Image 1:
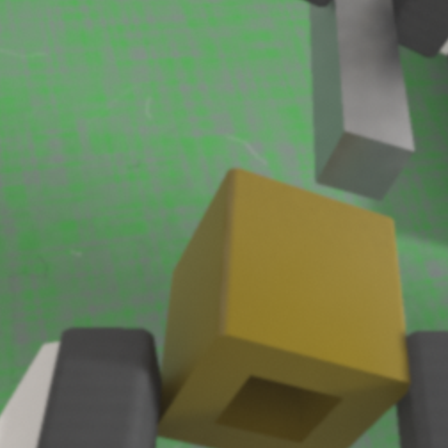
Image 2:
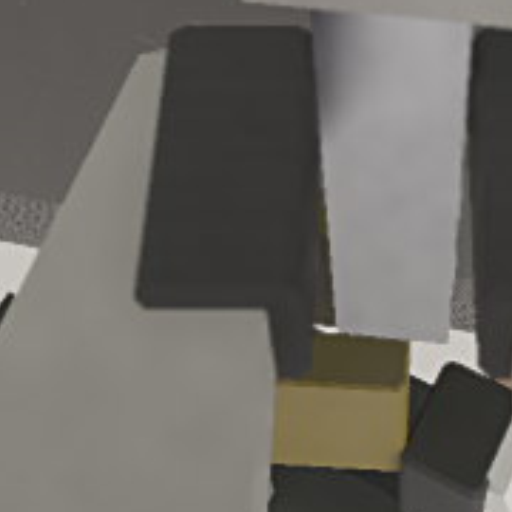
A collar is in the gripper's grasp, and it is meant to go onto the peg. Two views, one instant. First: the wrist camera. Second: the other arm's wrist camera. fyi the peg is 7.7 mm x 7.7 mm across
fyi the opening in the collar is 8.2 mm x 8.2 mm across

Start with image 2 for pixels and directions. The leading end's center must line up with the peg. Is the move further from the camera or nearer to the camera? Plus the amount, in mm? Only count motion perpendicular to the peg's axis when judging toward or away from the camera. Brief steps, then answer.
Image 2: leading end at [307, 280], peg at [399, 286]
Image 1: leading end at [279, 246], peg at [363, 167]
Let g be the gap along the axis, d the offset away from image 2's camera, and s the offset to the right in image 2
s ≈ -6.8 mm
In image 2 it looks -0.4 mm out along the axis: 0.42 g - 0.9 d - 0.07 s = -0.4
In image 1 it looks 6.8 mm out along the axis: 0.68 g + 0.56 d + 0.47 s = 6.8
Solving: g = 10.0 mm, d = 5.7 mm
Answer: 5.7 mm nearer
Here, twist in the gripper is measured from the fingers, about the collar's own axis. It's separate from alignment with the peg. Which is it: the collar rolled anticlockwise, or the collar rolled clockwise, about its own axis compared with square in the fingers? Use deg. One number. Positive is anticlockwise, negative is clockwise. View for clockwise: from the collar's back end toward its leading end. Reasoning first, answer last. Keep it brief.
Across its leading end, its midline runs from [202, 275] to [412, 286]
Square in the fingers, that would run from [217, 237] to [401, 326]
So it's rolled about 24° clockwise
Answer: -24
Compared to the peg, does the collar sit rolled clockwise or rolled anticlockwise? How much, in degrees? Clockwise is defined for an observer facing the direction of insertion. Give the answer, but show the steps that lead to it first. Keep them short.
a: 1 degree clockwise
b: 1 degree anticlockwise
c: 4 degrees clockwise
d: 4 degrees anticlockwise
Across its leading end, its midline runs from [202, 275] to [412, 286]
Matched to the peg, that would run from [204, 268] to [411, 293]
So it's rolled about 4° clockwise
Answer: c
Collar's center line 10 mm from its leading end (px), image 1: [278, 330]
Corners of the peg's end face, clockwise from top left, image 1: [344, 130], [414, 151], [381, 201], [315, 183]
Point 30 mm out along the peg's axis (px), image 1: [386, 423]
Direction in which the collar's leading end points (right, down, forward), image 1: [0.01, -0.75, 0.66]
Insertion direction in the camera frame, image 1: [0.01, -0.75, 0.66]
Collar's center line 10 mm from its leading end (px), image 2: [312, 332]
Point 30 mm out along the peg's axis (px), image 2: [398, 434]
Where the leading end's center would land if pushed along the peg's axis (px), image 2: [300, 221]
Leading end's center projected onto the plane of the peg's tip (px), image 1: [279, 175]
